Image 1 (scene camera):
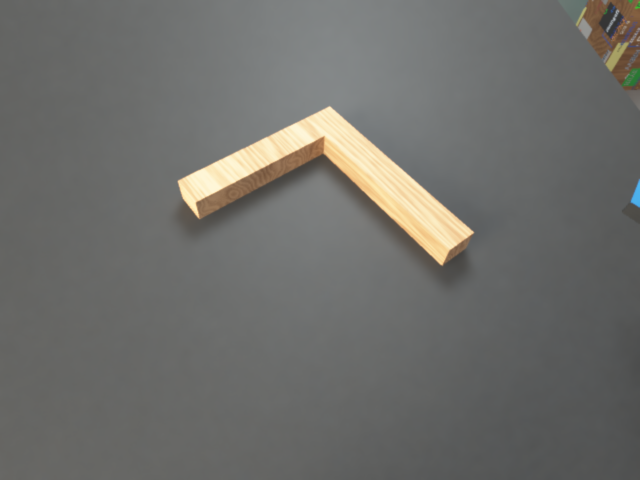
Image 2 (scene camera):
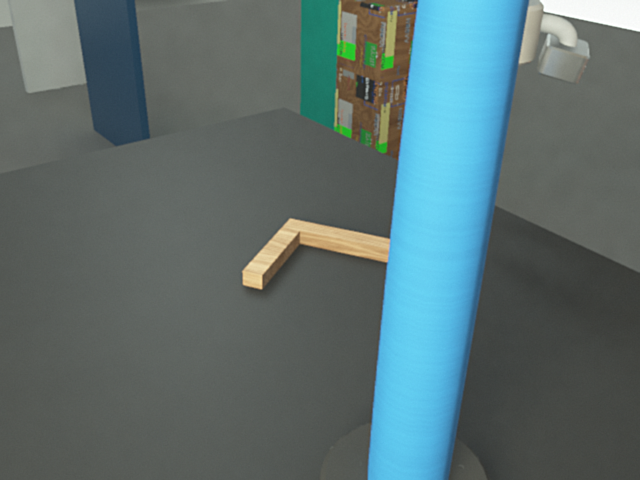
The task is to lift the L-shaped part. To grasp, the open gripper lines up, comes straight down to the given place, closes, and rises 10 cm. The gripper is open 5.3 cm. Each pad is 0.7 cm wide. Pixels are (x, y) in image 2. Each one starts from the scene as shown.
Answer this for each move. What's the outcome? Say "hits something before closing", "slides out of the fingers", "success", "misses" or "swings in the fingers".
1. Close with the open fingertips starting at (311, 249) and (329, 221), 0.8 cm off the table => success
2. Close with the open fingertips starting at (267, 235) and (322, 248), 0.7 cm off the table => success
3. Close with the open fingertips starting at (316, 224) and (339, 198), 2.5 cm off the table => misses
